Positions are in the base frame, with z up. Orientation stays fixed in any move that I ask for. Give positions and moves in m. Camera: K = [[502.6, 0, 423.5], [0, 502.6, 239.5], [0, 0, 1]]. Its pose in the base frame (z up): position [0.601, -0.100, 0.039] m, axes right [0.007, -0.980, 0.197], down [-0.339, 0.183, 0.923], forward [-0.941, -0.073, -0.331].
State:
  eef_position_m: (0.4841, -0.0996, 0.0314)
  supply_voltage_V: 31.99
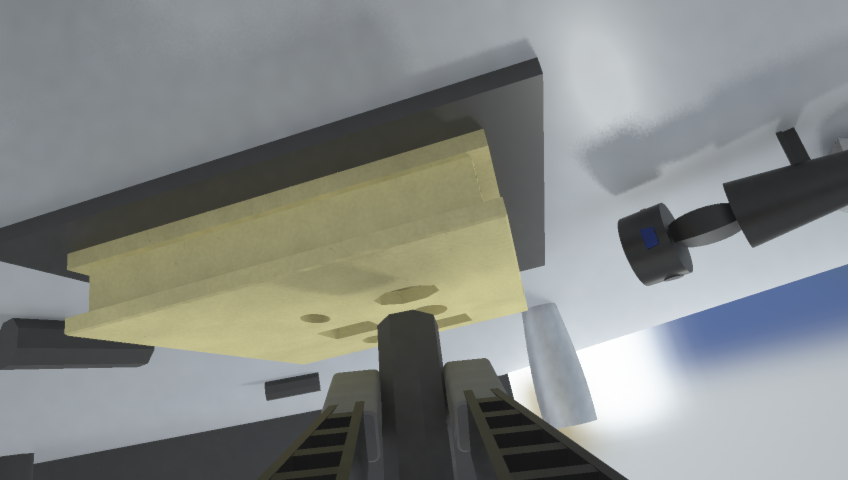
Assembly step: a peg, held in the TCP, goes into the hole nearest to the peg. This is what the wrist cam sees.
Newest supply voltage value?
31.99 V
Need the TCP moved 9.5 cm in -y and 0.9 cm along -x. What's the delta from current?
(-0.0090, -0.0950, 0.0000)
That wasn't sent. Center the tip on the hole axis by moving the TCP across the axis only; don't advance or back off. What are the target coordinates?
(0.4808, -0.1008, 0.0314)
